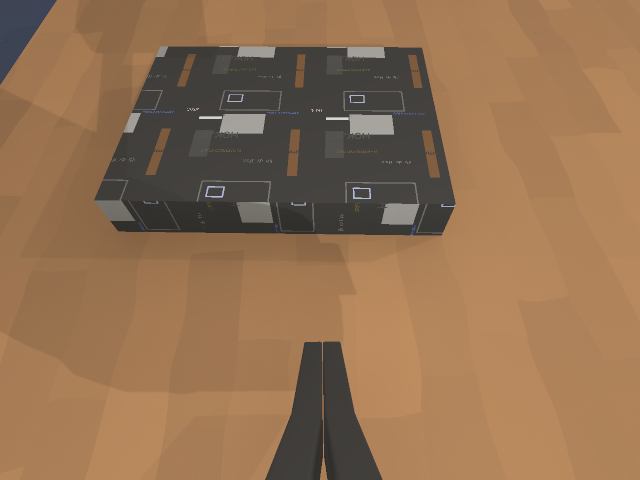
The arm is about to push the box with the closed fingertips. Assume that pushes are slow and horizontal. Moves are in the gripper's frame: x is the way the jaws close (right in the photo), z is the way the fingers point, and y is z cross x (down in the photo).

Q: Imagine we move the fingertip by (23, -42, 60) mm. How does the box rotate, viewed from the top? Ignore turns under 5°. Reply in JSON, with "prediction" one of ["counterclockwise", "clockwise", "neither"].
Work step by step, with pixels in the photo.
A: The push goes from (322, 362) to (377, 174).
In the photo, it goes mostly up.
The center of mass is at (285, 130). Projected to the push's height, it's at (284, 120).
The push's line passes right of the center of mass.
Pushing up, right of the center of mass, turns it counterclockwise.
Answer: {"prediction": "counterclockwise"}

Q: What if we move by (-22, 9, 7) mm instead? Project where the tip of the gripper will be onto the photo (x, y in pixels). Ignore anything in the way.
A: (253, 370)

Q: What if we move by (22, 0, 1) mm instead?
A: (396, 358)

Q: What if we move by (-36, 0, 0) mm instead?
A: (201, 363)
